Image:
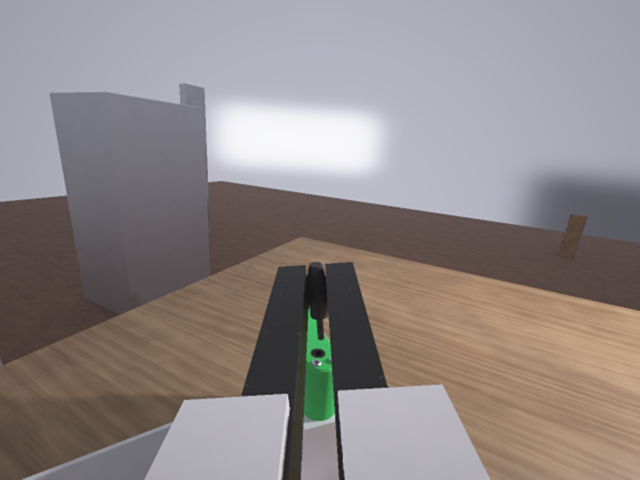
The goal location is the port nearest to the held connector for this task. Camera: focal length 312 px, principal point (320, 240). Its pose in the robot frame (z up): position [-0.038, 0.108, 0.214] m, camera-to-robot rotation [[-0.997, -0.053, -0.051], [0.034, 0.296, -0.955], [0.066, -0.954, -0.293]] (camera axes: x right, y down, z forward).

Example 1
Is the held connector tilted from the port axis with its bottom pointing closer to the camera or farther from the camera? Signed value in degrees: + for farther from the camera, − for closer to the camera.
+2
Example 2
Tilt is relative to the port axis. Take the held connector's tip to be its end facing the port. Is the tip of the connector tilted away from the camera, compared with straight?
Yes
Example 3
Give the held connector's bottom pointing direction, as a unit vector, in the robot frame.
[-0.13, -0.02, -0.99]
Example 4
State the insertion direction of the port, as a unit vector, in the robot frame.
[0.00, 0.00, -1.00]
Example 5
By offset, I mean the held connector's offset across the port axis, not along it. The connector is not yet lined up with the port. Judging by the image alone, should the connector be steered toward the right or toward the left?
Toward the left
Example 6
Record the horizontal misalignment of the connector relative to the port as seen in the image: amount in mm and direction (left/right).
1 mm right
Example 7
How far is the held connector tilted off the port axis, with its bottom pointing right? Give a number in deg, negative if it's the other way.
+8
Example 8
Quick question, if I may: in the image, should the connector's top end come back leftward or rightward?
It should come back 8° rightward.
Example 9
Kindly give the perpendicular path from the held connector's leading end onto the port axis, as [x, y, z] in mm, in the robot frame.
[1.1, 0.6, 0.0]
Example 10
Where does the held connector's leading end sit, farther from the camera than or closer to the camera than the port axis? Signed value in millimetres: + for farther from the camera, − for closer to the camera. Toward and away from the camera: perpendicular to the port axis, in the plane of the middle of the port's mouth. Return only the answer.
+1
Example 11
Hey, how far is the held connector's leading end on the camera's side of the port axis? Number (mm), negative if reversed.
-1
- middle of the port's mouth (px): (317, 353)
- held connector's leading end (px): (321, 339)
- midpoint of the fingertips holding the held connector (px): (316, 281)
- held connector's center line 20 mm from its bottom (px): (318, 304)
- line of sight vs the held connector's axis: 54 deg
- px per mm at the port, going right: 2.0
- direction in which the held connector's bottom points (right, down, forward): [0.07, 0.94, 0.32]
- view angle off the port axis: 53 deg
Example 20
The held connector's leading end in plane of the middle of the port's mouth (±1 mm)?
no
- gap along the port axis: 8 mm
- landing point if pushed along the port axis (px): (320, 352)
